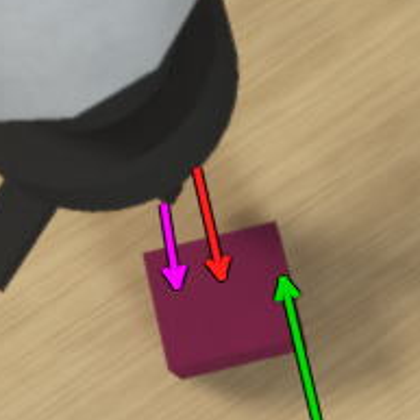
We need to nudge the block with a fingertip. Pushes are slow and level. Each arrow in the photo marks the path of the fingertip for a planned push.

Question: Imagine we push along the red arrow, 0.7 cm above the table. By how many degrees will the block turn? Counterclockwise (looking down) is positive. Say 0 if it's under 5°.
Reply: 0
